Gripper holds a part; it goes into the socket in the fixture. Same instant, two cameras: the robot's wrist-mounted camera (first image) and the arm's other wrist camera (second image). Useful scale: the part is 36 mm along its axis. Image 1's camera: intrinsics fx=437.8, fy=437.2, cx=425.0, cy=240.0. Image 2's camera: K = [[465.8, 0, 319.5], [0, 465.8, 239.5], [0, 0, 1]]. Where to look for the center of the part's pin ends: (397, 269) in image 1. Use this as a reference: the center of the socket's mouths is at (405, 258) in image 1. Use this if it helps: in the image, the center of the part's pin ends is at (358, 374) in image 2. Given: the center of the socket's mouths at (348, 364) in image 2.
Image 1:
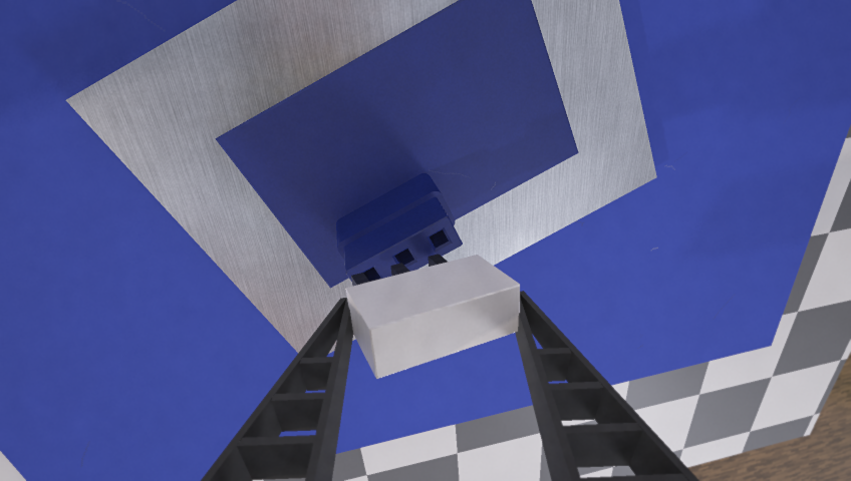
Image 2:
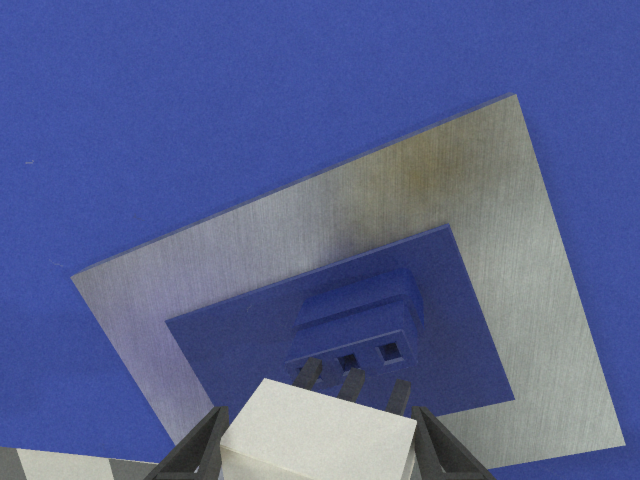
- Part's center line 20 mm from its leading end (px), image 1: (423, 298)
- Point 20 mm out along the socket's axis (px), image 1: (417, 294)
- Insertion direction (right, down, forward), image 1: [-0.20, -0.45, 0.87]
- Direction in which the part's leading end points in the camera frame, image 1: [-0.39, -0.32, 0.86]
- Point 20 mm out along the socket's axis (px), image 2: (337, 415)
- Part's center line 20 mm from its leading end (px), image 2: (330, 432)
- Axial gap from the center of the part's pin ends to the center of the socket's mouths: 4.6 mm
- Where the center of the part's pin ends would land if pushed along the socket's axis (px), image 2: (360, 363)
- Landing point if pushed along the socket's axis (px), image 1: (394, 262)
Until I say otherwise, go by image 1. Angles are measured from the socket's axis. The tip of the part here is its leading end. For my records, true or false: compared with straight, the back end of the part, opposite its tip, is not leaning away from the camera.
True
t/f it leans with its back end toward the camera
true
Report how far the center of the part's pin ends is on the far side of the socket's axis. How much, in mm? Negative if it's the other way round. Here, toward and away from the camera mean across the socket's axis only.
0.0
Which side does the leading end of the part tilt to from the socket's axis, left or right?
Left
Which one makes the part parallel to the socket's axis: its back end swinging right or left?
Left
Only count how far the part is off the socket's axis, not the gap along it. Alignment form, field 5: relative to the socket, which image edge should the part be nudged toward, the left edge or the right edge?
Right edge
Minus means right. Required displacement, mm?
-3.3 mm
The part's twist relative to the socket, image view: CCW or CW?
CW
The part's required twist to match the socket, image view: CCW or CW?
CCW
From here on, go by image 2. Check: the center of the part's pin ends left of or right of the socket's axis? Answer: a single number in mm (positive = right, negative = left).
+3.1
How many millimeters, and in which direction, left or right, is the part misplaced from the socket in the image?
3.1 mm, right
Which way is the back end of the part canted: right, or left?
It's canted left.
